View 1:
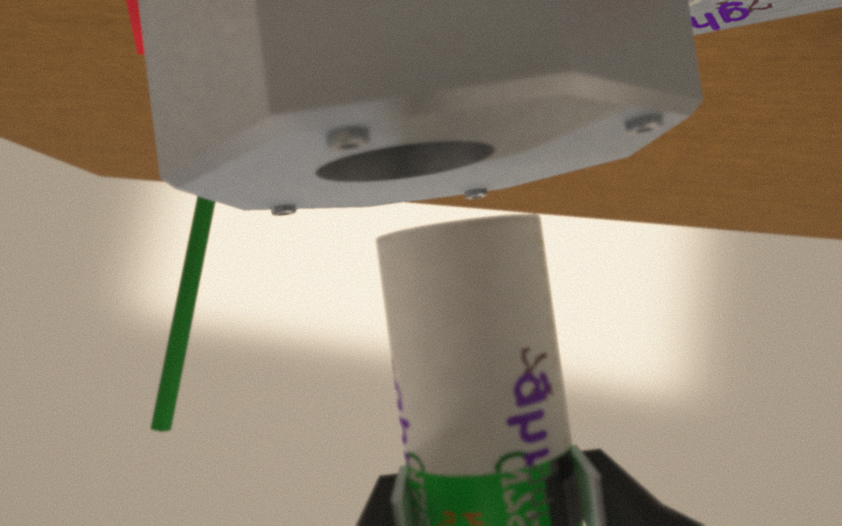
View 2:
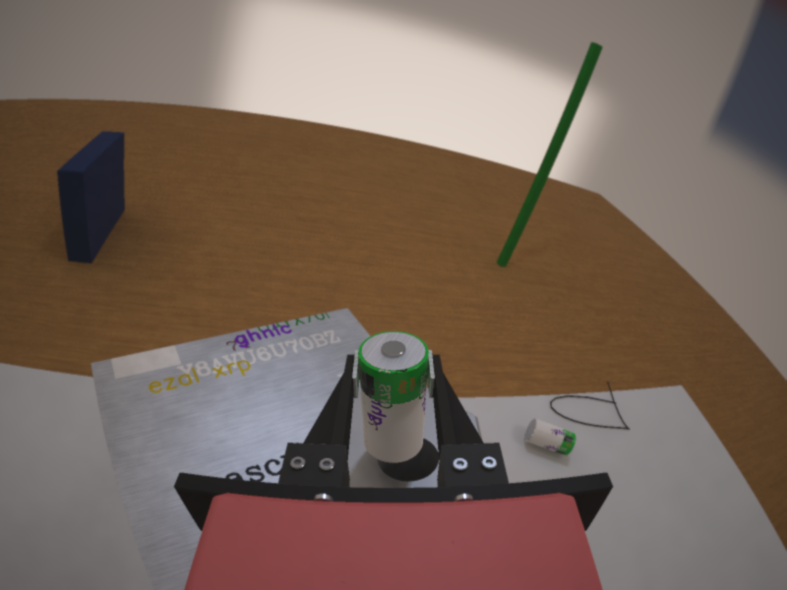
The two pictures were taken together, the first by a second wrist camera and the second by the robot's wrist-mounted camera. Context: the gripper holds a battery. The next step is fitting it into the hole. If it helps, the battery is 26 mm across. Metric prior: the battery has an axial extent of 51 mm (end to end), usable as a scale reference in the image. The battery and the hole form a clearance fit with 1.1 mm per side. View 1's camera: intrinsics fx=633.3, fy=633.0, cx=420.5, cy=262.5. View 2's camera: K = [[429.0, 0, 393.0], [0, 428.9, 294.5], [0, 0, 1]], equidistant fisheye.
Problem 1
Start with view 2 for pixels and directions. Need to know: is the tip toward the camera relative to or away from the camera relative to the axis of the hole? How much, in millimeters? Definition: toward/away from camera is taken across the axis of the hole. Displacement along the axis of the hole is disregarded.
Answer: Away, 0.5 mm
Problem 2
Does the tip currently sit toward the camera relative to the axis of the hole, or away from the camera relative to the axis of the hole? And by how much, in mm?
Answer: Away, 0.5 mm
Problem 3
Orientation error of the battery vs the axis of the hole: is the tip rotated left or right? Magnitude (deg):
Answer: 0 degrees
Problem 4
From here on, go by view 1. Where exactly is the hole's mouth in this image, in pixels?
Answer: (405, 163)
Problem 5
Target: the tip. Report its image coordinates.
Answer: (457, 226)
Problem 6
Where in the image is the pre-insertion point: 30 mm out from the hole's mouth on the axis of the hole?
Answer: (431, 353)
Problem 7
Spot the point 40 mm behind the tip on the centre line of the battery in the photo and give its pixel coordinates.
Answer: (491, 480)
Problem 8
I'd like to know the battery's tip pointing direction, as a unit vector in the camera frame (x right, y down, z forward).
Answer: [-0.13, -0.99, 0.03]
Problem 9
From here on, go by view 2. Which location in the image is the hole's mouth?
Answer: (408, 457)
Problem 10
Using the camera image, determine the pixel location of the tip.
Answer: (393, 440)
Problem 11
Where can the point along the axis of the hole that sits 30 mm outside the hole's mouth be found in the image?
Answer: (409, 411)
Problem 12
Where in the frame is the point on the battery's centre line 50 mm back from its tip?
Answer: (393, 350)
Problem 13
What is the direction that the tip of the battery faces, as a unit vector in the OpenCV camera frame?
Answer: [0.00, 0.87, 0.49]
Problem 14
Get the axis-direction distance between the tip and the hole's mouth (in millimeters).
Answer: 10.8 mm
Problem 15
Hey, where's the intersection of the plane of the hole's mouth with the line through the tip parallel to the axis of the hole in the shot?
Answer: (393, 455)
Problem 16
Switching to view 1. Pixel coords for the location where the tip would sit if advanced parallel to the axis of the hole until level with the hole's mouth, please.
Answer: (447, 158)
